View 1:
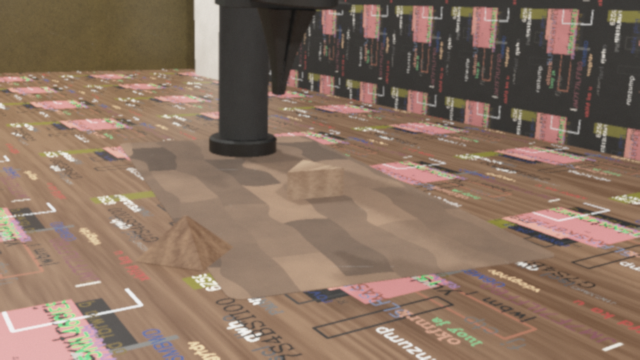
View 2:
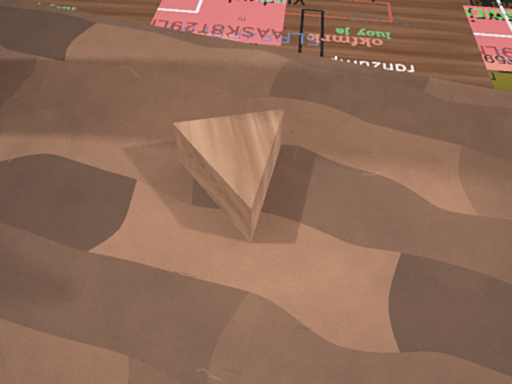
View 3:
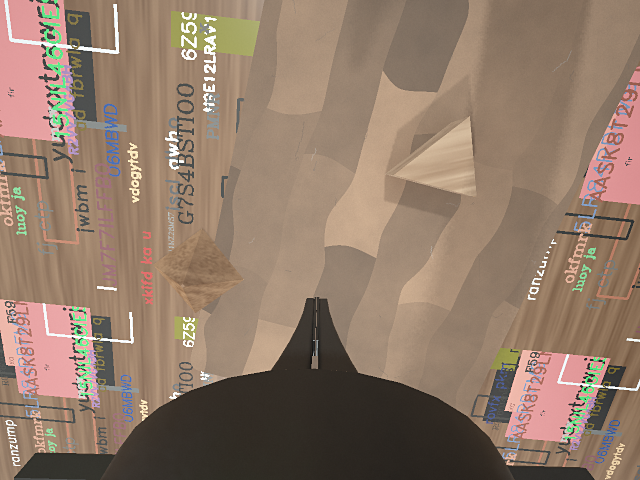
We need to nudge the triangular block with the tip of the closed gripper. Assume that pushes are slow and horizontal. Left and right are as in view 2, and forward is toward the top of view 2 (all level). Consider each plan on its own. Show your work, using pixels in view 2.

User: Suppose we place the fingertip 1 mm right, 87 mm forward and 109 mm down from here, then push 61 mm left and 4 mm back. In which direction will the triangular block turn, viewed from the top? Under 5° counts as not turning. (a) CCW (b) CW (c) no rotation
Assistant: Center of mass: (236, 163)
Path: (363, 180) to (244, 184)
Looking along the push, its line passes 7 mm left of the center of mass.
Pushing on the left turns it clockwise.
Answer: b

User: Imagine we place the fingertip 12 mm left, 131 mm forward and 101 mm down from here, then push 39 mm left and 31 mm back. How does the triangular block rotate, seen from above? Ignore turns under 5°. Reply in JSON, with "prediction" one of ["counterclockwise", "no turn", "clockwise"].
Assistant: Center of mass: (236, 163)
Path: (332, 107) to (262, 147)
The line of the push goes through the center of mass.
The fingertip meets that side 53° from head-on, so it slides along it, and the force ends up right of the center of mass.
That turns it counterclockwise.
Answer: {"prediction": "counterclockwise"}
